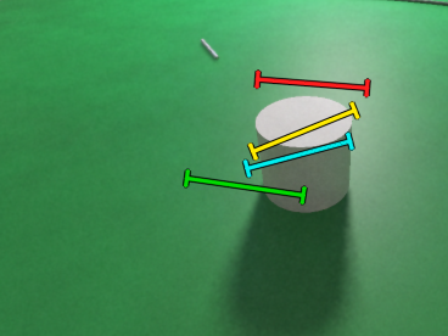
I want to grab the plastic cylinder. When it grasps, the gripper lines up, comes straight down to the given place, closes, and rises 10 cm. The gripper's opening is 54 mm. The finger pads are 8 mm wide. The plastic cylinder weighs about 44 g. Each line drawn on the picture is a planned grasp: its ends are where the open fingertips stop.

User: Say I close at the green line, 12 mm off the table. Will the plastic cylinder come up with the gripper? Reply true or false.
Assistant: false
